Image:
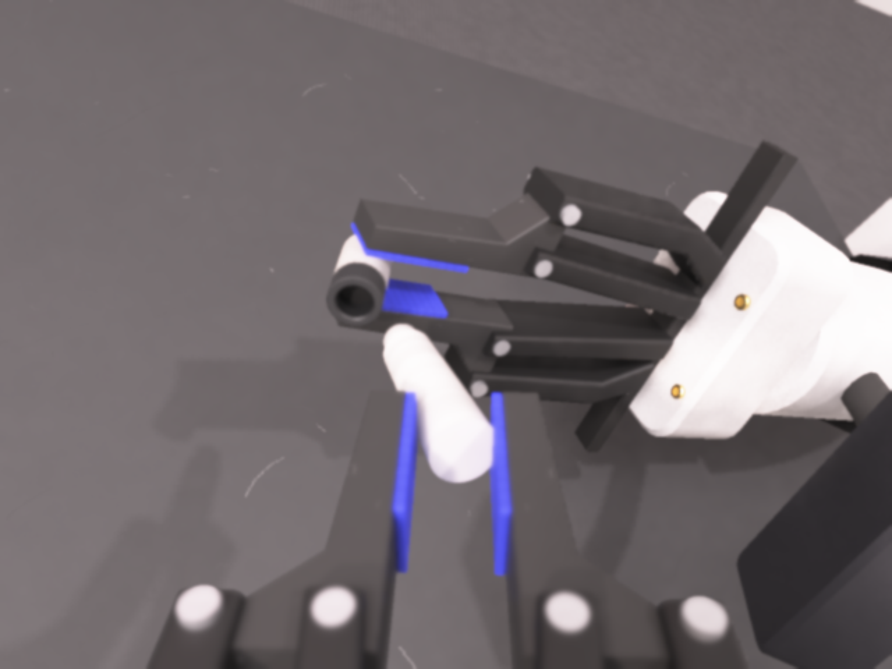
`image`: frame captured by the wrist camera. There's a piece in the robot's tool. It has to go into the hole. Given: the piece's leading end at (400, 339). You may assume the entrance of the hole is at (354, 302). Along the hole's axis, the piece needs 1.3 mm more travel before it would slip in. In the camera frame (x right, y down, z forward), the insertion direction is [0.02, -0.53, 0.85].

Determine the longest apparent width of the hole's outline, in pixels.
37 px
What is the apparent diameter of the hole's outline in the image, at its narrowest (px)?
32 px
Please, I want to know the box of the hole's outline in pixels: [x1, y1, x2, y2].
[336, 286, 372, 318]
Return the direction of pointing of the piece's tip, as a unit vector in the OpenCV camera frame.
[-0.28, -0.39, 0.88]
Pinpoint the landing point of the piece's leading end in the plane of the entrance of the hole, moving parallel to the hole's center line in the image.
(401, 336)
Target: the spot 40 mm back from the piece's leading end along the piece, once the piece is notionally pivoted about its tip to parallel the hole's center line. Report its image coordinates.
(382, 464)
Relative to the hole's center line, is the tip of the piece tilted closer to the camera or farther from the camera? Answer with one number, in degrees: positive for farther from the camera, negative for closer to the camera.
12
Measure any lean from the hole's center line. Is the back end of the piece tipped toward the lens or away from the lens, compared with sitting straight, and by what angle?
Toward the lens, 12°
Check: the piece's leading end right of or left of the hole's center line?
Right
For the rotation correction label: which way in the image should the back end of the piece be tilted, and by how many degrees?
Left, 16°
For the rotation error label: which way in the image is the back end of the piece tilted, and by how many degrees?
Right, 16°
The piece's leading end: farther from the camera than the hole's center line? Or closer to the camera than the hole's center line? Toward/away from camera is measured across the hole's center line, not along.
Farther
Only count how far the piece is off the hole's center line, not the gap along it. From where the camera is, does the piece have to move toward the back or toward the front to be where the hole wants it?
front
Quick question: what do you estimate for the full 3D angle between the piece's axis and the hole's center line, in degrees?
19 degrees
